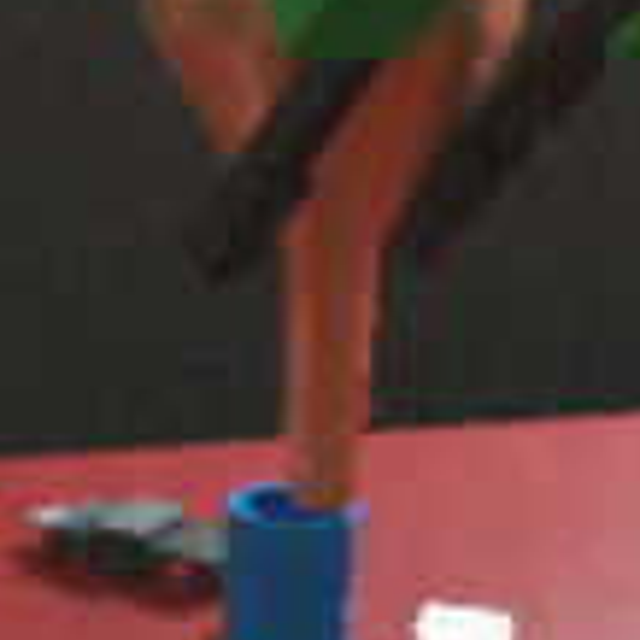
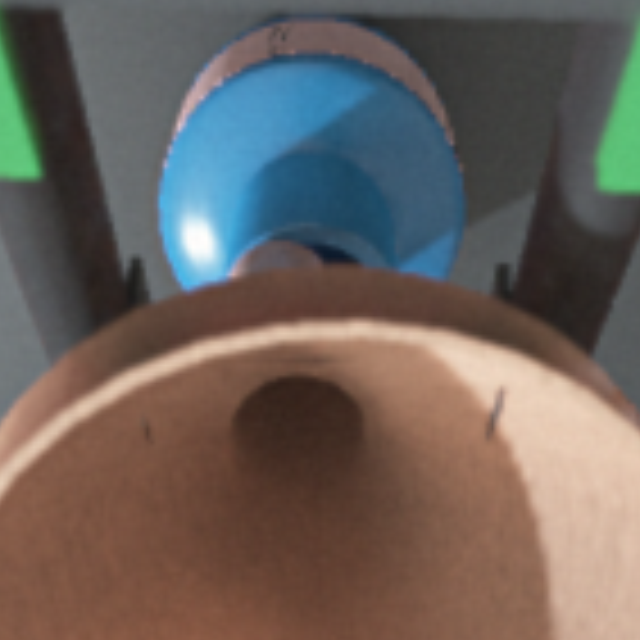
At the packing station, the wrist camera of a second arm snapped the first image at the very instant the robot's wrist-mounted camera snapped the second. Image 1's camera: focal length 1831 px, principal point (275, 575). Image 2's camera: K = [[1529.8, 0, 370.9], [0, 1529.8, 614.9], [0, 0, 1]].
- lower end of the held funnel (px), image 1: (323, 497)
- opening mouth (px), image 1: (293, 503)
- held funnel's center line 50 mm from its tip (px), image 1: (329, 168)
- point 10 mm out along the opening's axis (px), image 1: (297, 441)
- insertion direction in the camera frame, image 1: [-0.06, 0.93, 0.36]
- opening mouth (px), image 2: (310, 314)
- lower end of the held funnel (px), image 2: (278, 290)
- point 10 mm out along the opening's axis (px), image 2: (309, 349)
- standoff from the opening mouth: 1.8 mm
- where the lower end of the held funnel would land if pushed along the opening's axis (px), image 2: (279, 284)
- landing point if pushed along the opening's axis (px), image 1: (323, 508)
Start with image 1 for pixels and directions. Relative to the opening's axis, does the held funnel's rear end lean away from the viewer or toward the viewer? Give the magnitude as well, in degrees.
toward, 3 deg
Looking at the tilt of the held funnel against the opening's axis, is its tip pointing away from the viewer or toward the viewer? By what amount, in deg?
away, 3 deg
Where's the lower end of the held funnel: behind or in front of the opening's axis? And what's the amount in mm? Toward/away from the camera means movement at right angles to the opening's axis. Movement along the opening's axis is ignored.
in front, 1.2 mm
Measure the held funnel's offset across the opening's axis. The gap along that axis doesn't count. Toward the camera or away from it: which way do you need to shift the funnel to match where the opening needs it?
Away
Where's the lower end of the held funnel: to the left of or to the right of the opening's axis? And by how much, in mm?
right, 4.6 mm
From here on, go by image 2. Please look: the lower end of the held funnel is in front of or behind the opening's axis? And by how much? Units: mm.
in front, 3.2 mm
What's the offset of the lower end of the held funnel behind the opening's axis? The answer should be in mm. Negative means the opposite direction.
-3.2
